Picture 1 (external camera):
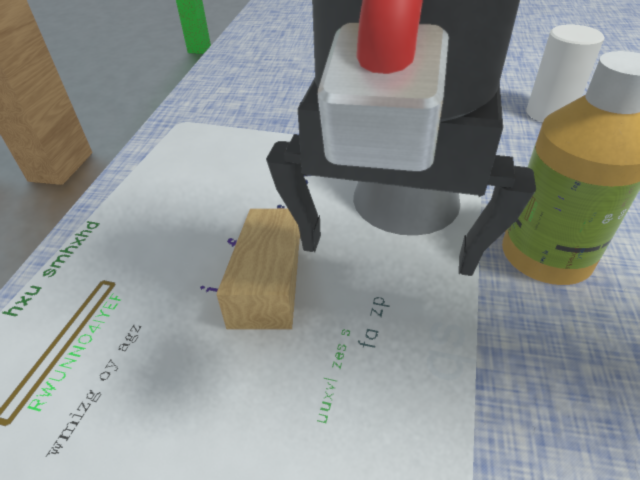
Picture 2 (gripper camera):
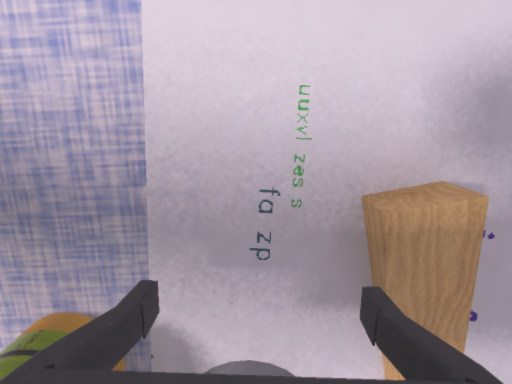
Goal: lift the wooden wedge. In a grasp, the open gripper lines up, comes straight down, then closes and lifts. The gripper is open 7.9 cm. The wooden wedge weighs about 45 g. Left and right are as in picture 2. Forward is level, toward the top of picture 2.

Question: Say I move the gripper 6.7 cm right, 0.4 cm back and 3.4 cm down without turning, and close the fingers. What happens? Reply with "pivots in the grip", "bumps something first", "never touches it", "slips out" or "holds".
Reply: holds

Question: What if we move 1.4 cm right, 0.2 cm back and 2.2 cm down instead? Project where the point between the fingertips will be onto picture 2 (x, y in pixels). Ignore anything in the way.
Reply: (289, 278)

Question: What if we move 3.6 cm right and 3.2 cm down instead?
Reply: (333, 264)

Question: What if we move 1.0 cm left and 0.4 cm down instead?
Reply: (233, 294)

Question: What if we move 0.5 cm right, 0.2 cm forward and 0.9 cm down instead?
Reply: (272, 284)

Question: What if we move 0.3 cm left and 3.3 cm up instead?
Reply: (246, 359)
